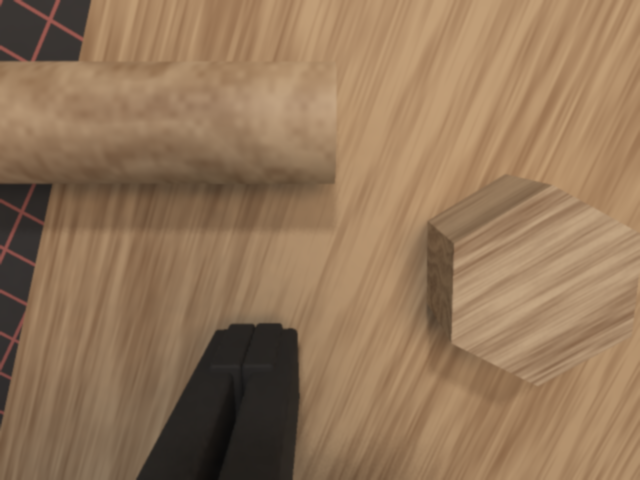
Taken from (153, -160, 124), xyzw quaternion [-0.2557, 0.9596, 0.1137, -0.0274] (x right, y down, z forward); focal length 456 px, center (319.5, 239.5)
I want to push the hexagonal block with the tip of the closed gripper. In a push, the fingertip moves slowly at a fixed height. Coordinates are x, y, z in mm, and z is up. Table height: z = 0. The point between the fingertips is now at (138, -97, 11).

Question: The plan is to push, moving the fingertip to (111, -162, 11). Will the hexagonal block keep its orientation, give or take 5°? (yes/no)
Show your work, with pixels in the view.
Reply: The push goes from (258, 365) to (472, 207).
In the view, it goes mostly right.
The center of mass is at (520, 273).
The push's line passes above the center of mass.
Pushing right, above the center of mass, turns it clockwise.
Answer: no

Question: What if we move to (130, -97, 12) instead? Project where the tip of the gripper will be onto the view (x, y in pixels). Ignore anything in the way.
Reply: (282, 380)

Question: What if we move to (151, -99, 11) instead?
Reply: (218, 337)
